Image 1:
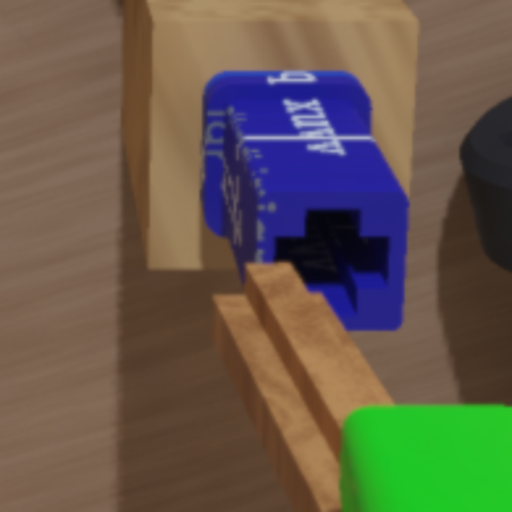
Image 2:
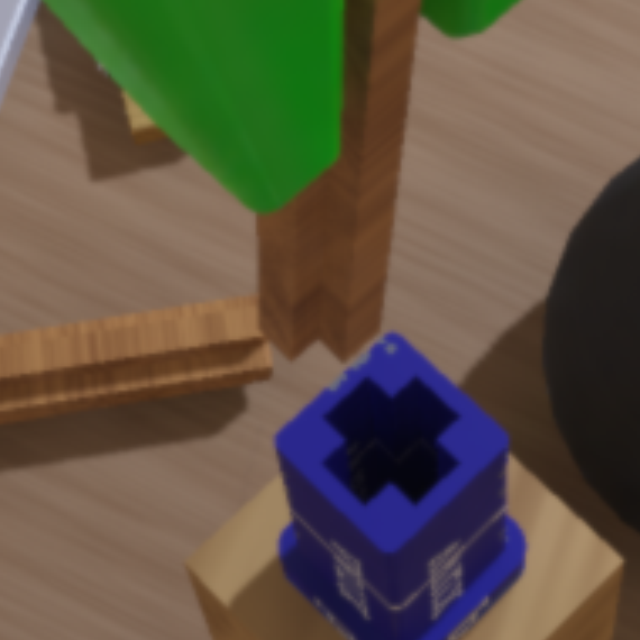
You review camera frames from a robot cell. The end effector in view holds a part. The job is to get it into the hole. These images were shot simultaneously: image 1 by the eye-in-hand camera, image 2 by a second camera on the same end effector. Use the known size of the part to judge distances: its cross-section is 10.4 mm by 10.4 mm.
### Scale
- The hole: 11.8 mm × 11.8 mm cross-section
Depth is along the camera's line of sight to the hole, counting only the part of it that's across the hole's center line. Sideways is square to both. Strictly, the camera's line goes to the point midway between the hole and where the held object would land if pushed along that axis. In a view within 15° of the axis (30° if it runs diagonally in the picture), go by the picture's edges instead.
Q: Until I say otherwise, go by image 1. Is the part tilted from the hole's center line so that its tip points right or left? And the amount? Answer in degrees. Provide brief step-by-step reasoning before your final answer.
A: Tip at (264, 312)
20 mm back along its center line: (317, 406)
If it were straight, that would be at (298, 416)
The difference has a component of 21.9 px right
At about 11.87 px/mm, that's 21.9 / 11.87 = 1.8 mm
Its rear end leans asin(1.8 / 20) = 5° that way, so its tip points left
Answer: left, 5 deg
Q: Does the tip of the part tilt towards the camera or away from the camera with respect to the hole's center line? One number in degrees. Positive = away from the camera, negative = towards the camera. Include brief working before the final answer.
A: If it were straight, the part would be seen about 26° from end-on
It's seen about 26° from end-on
Its rear end leans 26 - 26 = 0°
Answer: 0
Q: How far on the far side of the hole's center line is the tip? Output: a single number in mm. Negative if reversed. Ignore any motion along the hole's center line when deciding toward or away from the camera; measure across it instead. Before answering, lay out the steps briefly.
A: Image 1: tip at (264, 312), hole at (331, 262)
Image 2: tip at (319, 308), hole at (391, 439)
Let g be the gap along the axis, d the offset away from image 1's camera, and s the offset to the right in image 1
s ≈ -7.9 mm
In image 1 it looks 2.0 mm out along the axis: 0.43 g + 0.9 d + 0.04 s = 2.0
In image 2 it looks 11.6 mm out along the axis: 0.36 g - 0.81 d - 0.47 s = 11.6
Solving: g = 13.3 mm, d = -3.8 mm
Answer: -3.8
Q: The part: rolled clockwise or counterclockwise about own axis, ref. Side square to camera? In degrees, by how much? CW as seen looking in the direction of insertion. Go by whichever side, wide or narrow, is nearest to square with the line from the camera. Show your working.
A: Across its tip, its midline runs from (217, 314) to (311, 311)
Square to the camera, that would run from (222, 336) to (306, 289)
So it's rolled about 29° clockwise
Answer: clockwise, 29 deg
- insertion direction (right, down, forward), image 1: [0.00, -0.23, 0.97]
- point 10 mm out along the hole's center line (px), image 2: (386, 397)
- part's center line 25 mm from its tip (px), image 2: (327, 180)
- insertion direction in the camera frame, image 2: [0.01, 0.47, 0.88]
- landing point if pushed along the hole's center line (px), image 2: (329, 370)
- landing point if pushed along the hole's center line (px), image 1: (246, 255)
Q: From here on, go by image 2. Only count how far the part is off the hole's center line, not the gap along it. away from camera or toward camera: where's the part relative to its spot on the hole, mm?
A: away from camera, 7.4 mm
